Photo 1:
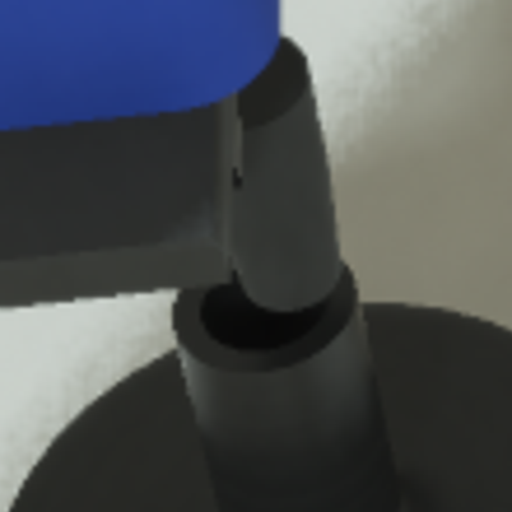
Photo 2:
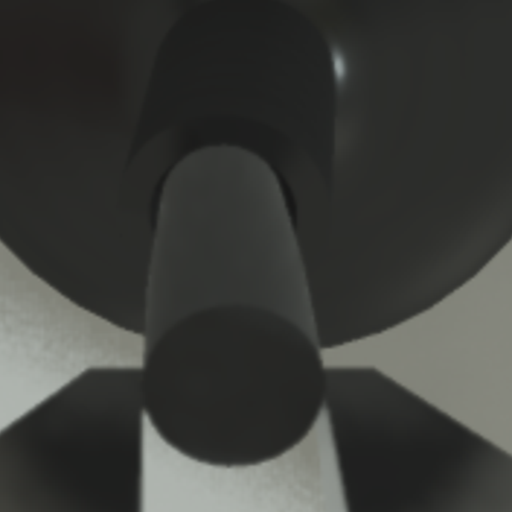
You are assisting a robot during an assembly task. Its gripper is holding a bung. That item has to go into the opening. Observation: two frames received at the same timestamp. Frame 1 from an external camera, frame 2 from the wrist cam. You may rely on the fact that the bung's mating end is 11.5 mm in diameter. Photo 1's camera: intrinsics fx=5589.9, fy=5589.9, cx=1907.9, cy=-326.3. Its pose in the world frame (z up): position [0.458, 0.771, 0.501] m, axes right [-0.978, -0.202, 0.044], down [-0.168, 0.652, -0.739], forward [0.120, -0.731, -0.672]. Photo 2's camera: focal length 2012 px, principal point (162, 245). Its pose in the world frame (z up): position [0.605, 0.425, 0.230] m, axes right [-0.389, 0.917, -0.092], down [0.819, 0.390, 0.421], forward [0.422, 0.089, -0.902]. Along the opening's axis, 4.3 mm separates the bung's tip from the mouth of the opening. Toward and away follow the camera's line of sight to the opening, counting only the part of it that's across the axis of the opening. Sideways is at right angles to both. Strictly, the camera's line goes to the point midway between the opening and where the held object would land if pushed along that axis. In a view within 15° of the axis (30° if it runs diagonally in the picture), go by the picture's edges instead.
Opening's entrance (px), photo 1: (264, 304)
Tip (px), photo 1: (291, 271)
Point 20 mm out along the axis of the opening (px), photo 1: (232, 165)
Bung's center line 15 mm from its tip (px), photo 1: (268, 178)
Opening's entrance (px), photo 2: (223, 216)
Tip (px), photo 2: (221, 201)
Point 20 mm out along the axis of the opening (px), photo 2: (205, 328)
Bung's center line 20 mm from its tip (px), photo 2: (228, 316)
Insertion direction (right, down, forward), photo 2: [0.09, -0.42, 0.90]
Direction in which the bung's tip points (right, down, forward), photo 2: [0.00, -0.42, 0.91]
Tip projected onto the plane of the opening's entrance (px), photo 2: (224, 179)
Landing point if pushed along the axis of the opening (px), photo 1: (298, 301)
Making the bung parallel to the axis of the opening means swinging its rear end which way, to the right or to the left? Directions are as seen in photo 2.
Left
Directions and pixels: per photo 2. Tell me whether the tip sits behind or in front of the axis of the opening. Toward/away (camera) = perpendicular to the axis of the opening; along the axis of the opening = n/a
In front
